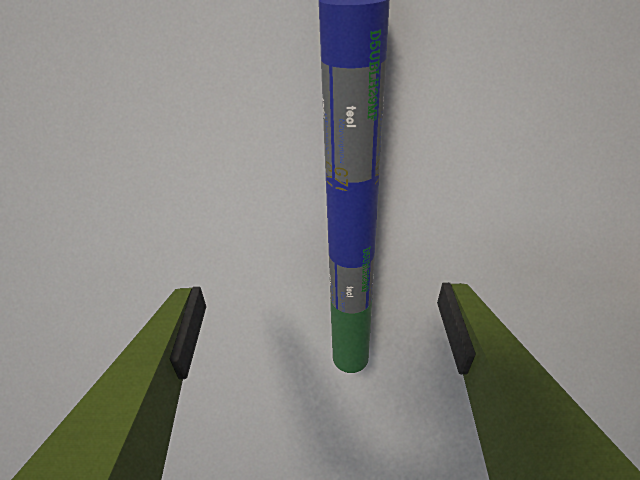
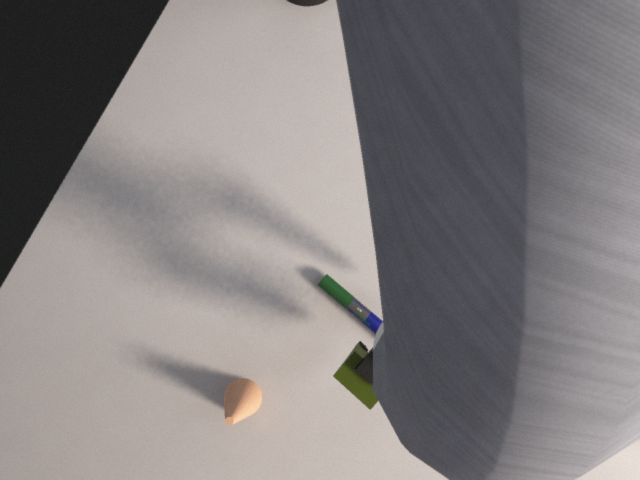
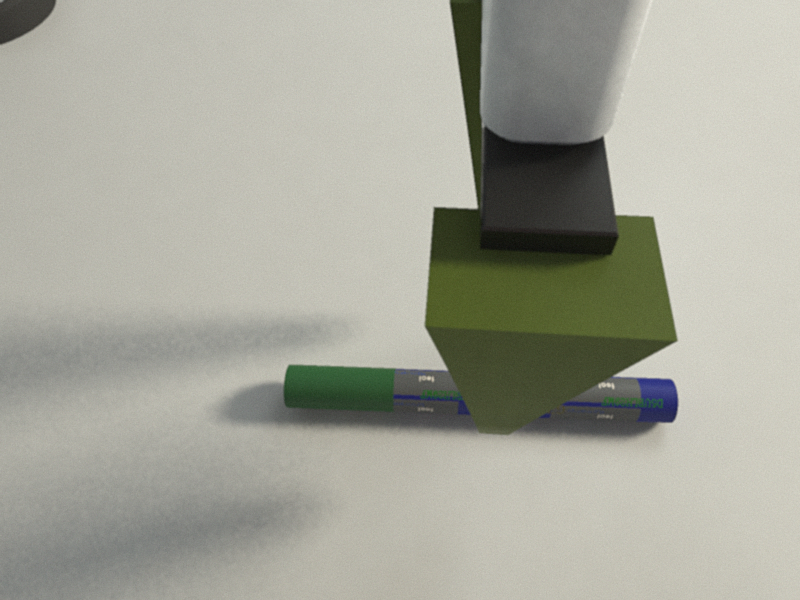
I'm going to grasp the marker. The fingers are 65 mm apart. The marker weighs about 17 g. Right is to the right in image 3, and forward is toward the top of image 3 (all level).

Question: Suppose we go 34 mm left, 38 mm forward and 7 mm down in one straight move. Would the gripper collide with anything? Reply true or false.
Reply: false
